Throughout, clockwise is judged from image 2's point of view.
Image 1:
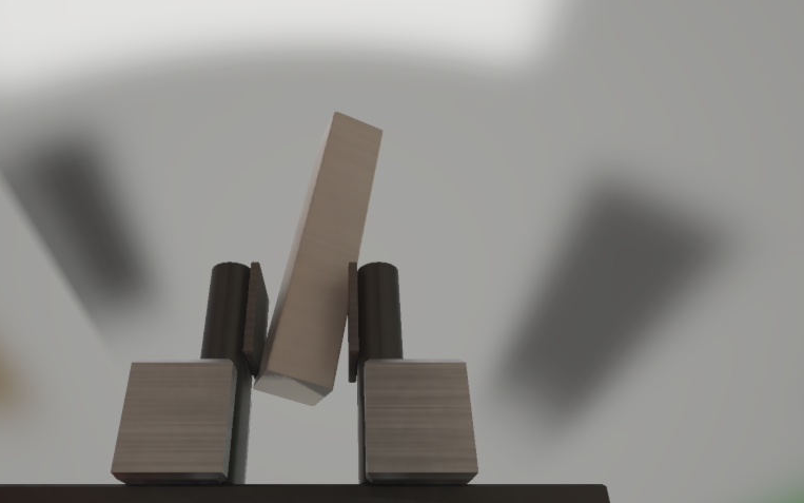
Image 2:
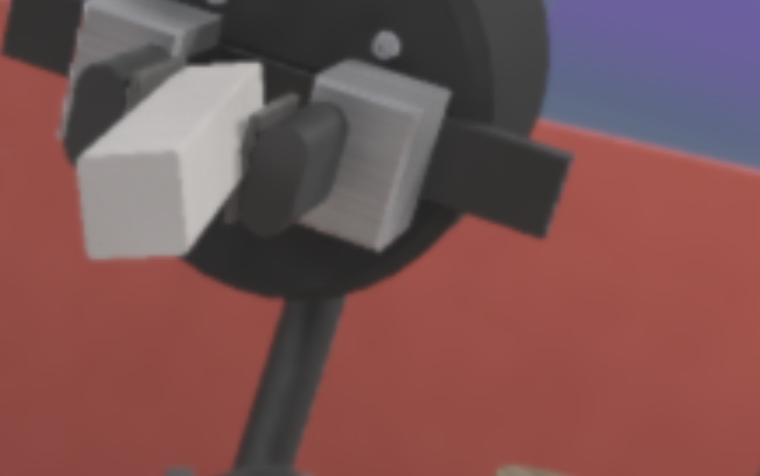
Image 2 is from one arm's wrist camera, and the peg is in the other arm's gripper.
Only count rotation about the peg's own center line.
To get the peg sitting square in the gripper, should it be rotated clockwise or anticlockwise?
clockwise
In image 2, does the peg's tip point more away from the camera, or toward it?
toward
